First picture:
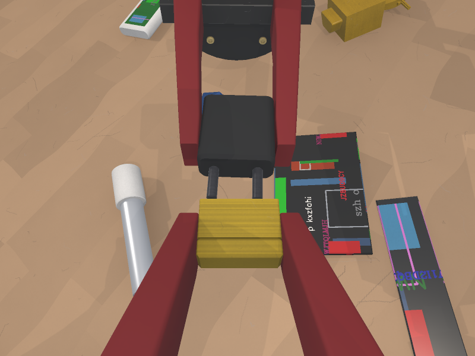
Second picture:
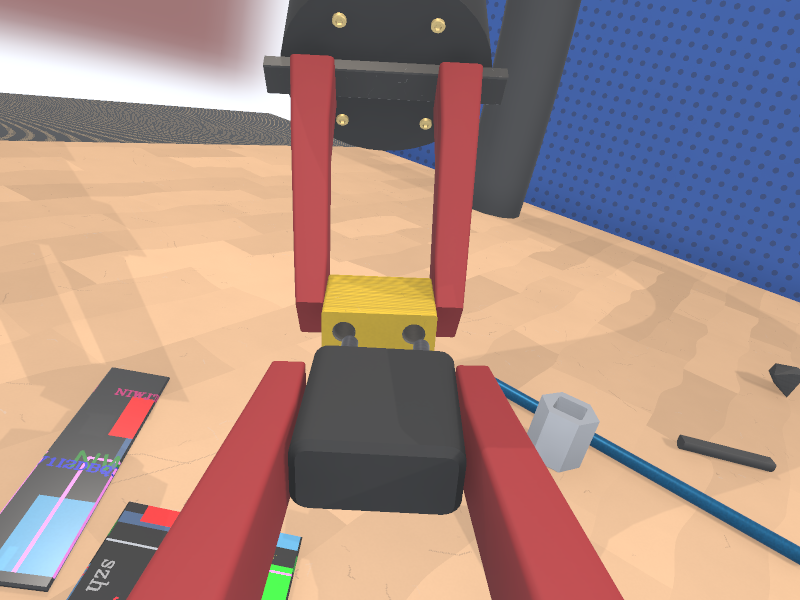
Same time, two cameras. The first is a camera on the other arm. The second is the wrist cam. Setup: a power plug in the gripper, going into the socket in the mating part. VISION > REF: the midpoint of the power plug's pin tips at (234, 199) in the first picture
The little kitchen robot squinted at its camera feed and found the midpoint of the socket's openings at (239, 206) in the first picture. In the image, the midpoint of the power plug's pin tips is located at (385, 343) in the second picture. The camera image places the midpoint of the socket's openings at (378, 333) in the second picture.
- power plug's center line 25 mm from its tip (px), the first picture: (236, 151)
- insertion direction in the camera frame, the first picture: [0.00, 0.82, -0.57]
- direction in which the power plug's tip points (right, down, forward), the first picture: [-0.04, 0.85, -0.53]
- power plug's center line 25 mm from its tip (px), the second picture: (382, 397)
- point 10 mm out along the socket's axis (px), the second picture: (378, 353)
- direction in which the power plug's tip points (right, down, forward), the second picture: [0.02, -0.44, 0.90]
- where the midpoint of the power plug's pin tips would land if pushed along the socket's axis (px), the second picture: (385, 336)
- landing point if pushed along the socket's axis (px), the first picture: (234, 207)
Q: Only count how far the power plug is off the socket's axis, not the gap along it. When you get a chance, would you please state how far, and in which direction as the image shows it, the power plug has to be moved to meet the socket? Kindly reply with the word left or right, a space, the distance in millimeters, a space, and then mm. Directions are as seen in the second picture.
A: left 1.9 mm
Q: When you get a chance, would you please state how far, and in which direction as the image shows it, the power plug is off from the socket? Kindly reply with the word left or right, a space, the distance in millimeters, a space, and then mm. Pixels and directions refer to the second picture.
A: right 1.9 mm
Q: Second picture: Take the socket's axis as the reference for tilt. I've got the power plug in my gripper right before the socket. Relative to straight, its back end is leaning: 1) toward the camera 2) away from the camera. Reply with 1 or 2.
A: 1
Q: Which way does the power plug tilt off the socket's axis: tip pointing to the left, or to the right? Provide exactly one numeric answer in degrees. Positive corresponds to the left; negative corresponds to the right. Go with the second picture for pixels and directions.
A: -2.1
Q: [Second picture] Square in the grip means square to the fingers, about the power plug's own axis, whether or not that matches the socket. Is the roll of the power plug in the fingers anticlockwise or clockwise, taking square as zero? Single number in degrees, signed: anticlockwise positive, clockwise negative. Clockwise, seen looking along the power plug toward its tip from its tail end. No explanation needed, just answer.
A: -0.7
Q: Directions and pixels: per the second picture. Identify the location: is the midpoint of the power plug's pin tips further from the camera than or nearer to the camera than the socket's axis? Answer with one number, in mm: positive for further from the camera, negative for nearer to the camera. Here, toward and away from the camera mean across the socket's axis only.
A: 0.9
